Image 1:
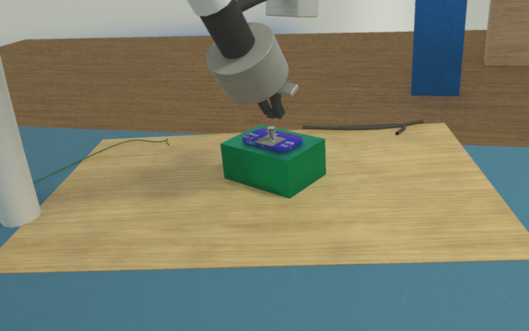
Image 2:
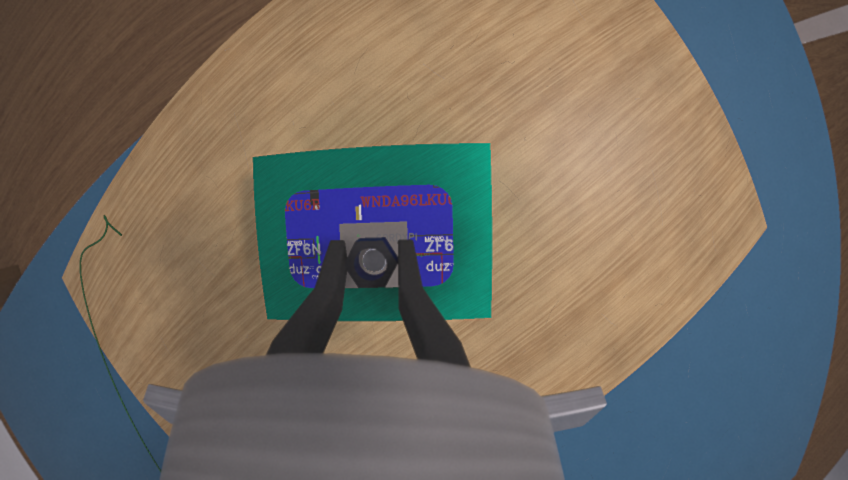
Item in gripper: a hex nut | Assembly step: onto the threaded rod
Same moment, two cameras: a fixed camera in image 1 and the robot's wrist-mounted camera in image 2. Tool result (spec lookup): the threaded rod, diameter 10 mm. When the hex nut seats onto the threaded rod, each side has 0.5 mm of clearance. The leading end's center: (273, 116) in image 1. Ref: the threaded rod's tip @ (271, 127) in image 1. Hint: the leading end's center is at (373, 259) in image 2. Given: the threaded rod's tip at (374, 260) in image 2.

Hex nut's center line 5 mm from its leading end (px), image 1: (273, 112)
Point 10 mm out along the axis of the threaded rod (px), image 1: (270, 120)
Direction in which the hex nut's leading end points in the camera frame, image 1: [0.07, 0.91, 0.41]
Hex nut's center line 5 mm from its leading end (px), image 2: (371, 262)
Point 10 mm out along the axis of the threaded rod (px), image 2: (370, 266)
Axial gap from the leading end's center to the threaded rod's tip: 14.6 mm
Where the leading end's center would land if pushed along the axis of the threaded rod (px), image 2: (379, 252)
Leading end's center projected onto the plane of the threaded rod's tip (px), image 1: (274, 126)

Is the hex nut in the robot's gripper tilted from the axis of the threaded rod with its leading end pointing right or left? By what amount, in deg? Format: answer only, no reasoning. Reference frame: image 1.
0°

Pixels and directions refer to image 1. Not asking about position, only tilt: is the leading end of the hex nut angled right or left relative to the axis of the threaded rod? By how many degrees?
0°

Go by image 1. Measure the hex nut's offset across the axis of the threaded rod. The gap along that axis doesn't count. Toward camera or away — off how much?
1.2 mm away from the camera.

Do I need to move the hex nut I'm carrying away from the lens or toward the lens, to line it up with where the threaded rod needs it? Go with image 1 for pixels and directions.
I need to move it toward the lens.

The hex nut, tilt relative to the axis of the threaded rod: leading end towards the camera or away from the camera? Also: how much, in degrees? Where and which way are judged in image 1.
0°
